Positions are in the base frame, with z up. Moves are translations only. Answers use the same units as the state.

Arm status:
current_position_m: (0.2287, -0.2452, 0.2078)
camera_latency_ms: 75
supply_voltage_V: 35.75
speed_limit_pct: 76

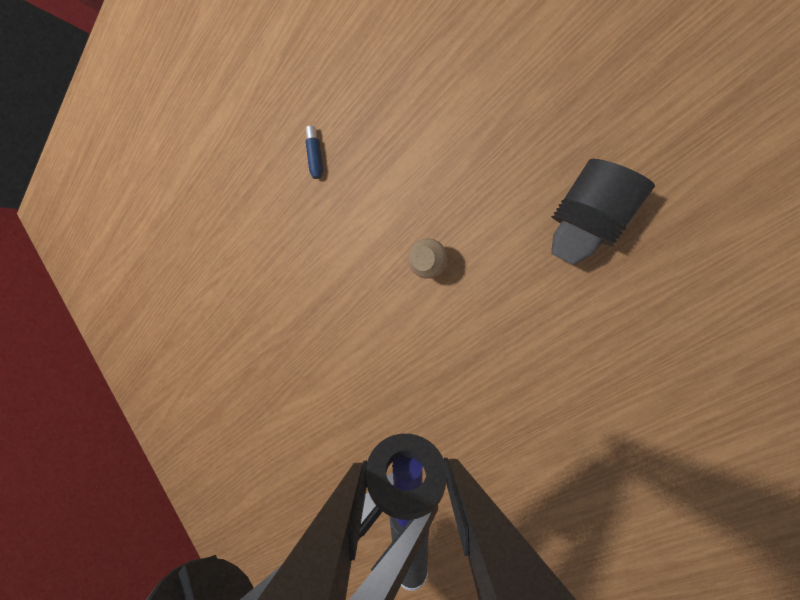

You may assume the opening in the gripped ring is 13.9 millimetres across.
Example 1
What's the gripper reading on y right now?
-0.2452
